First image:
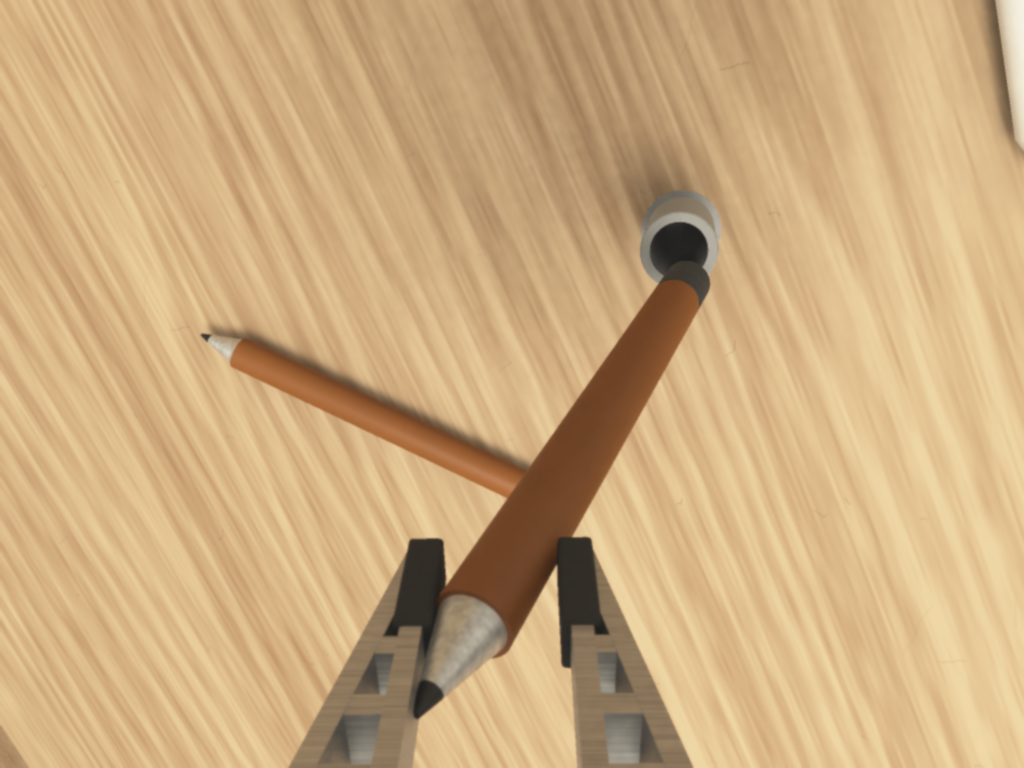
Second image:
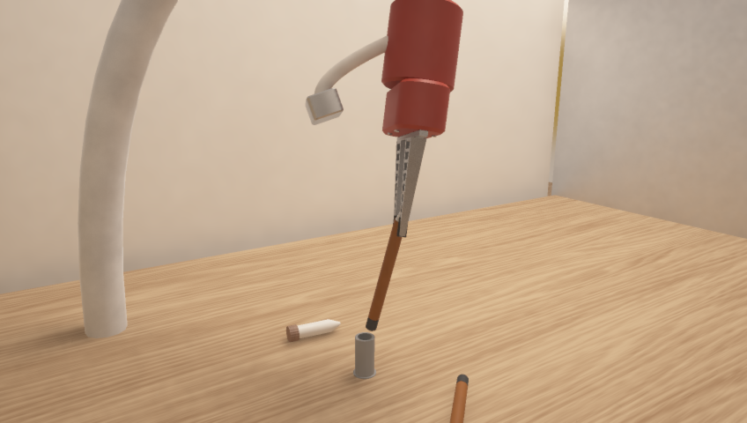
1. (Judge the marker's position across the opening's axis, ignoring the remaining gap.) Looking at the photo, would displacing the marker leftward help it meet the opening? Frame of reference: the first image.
Yes
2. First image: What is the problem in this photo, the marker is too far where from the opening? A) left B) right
B
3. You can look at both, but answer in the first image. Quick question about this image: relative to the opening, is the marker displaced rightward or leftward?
It's displaced rightward.
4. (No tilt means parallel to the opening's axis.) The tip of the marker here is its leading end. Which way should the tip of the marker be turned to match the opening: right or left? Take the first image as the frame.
Left
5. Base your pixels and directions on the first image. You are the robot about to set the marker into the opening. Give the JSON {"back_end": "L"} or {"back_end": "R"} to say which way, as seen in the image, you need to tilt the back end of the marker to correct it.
{"back_end": "R"}
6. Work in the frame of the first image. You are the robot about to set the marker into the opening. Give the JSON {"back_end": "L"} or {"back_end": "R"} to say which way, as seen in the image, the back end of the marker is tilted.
{"back_end": "L"}
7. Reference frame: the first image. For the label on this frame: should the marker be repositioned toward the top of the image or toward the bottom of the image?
Top
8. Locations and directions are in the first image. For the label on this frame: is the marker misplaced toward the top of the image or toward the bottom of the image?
Bottom
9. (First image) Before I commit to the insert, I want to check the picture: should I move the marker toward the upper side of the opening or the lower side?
Move it toward the upper side in the picture.
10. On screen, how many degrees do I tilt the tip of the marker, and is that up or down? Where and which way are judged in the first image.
10.8°, down
